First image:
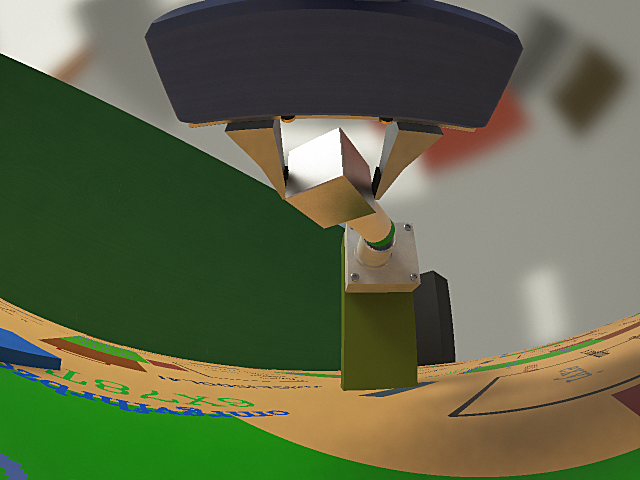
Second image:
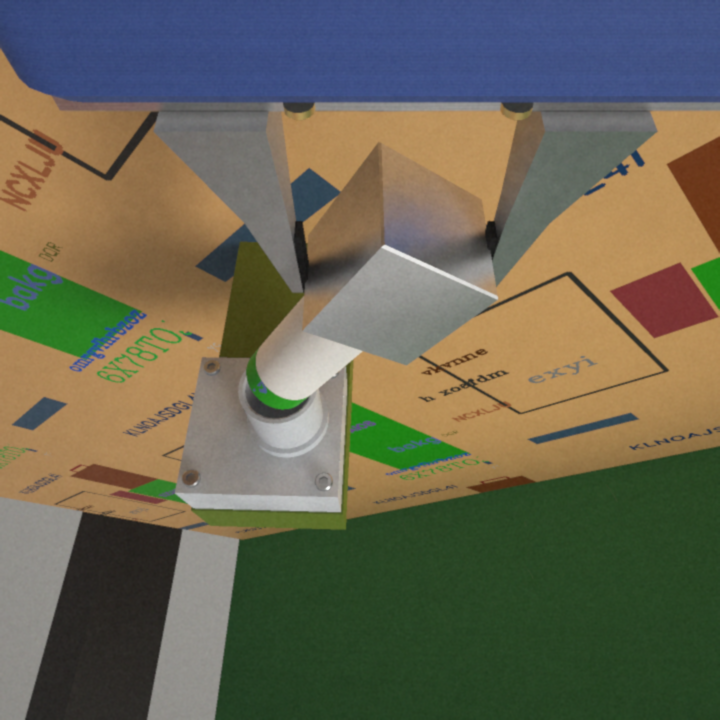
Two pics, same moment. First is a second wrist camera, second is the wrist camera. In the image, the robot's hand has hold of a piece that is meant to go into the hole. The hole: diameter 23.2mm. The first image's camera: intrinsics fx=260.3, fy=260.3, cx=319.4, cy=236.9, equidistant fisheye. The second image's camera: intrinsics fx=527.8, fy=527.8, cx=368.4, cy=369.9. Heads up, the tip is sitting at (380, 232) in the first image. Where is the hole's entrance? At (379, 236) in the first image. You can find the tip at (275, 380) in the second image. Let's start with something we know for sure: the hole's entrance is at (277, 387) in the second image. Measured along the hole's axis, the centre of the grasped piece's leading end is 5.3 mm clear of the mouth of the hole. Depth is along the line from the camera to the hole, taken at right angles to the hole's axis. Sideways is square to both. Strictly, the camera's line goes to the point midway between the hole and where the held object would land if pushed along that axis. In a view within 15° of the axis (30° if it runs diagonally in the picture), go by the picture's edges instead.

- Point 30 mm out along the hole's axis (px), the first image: (388, 214)
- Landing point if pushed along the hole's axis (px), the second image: (278, 387)
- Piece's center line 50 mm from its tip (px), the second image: (351, 305)
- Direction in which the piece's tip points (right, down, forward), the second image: [-0.54, 0.42, 0.73]
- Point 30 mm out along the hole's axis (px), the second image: (262, 343)
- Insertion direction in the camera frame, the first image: [0.00, 0.47, 0.88]
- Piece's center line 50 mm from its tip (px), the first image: (349, 199)
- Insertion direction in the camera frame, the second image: [0.00, 0.47, 0.88]
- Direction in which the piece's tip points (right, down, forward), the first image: [0.54, 0.36, 0.76]

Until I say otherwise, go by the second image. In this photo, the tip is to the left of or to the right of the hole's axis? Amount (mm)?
Right, 0.1 mm

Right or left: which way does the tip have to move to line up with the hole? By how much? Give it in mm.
Left, 0.1 mm
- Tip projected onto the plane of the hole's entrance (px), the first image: (379, 236)
